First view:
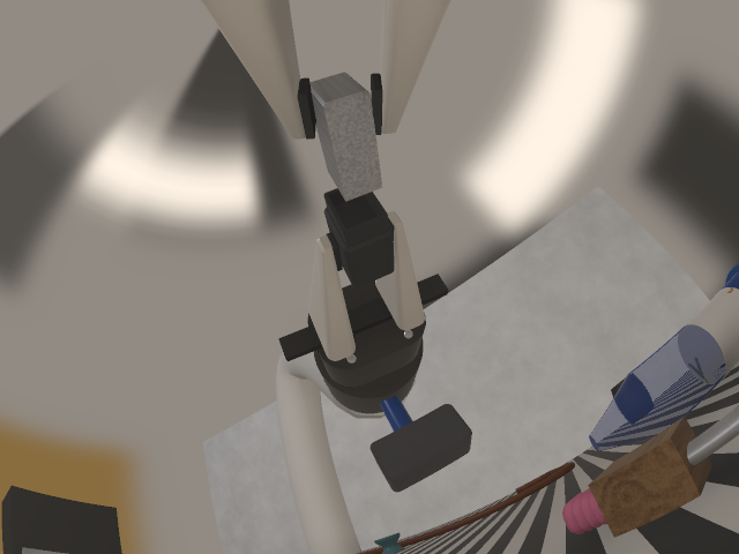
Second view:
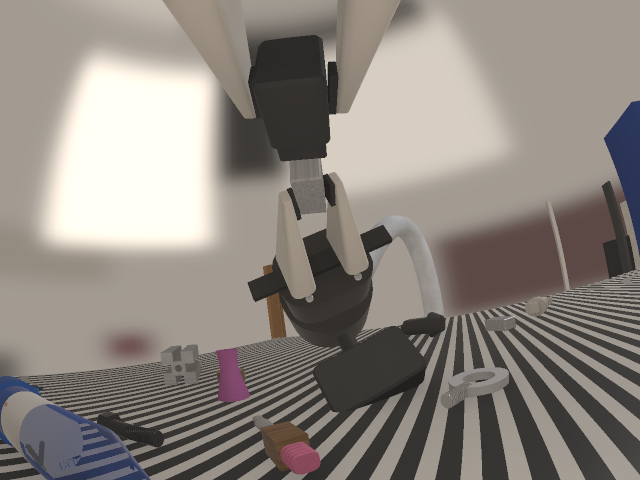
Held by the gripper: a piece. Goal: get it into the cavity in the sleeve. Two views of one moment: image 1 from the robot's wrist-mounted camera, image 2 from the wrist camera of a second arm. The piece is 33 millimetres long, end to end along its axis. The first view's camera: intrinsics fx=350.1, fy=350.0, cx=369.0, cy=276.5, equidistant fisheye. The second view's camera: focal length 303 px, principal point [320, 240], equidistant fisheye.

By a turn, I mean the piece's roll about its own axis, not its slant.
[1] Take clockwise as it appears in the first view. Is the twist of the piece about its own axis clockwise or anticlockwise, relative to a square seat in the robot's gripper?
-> anticlockwise

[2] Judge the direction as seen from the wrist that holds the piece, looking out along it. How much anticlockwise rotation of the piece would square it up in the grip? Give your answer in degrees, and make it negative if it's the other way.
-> -20.6
